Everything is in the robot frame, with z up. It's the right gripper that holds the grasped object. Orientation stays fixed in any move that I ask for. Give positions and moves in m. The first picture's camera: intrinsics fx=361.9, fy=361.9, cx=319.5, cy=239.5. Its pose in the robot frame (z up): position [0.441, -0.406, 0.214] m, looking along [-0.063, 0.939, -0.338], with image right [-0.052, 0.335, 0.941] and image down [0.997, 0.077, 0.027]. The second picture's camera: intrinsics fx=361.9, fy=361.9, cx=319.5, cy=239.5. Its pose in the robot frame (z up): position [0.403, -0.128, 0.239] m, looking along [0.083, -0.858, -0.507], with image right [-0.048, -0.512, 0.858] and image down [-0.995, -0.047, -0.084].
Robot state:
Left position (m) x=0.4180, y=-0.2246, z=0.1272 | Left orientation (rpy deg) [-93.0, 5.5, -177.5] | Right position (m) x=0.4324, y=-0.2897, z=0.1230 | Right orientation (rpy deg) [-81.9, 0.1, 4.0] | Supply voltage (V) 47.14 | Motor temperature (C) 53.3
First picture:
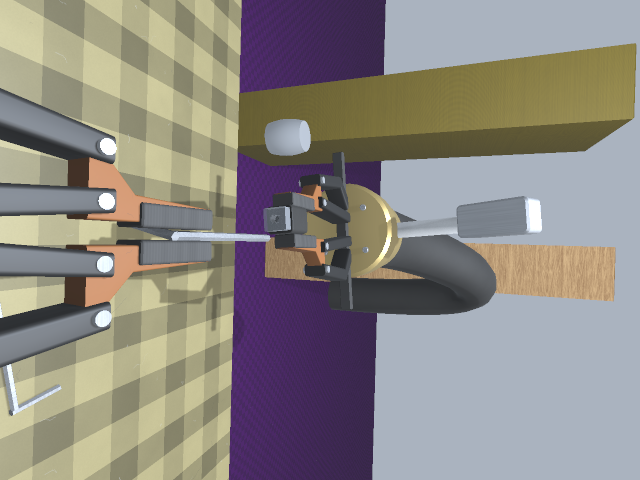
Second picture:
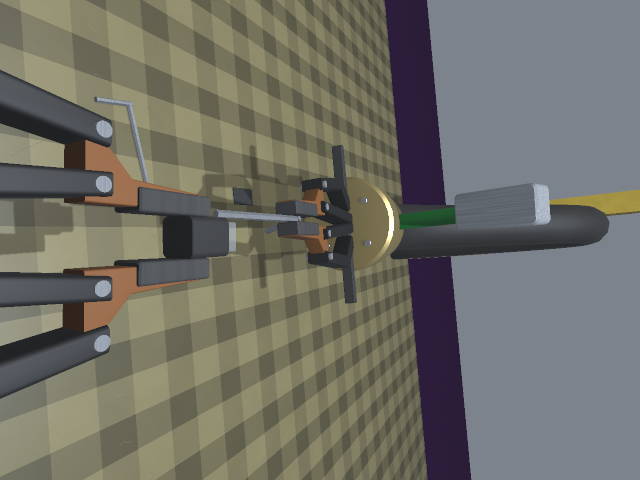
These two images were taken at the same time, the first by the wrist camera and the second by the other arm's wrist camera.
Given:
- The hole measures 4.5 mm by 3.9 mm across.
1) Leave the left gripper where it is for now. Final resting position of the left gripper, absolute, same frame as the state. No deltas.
x=0.4180, y=-0.2246, z=0.1272
